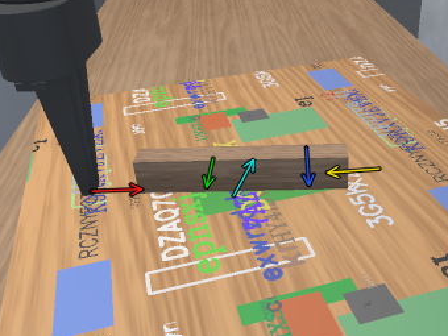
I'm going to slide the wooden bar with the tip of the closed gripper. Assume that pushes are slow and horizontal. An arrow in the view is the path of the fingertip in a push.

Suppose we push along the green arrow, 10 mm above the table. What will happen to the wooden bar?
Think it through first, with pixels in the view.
The push goes from [213, 158] to [206, 187].
In the view, it goes mostly down.
The center of mass is at [242, 168]. Projected to the push's height, it's at [242, 174].
The push's line passes left of the center of mass.
Pushing down, left of the center of mass, turns it counterclockwise.
Answer: It slides, and turns counterclockwise by about 25° (seen from above).
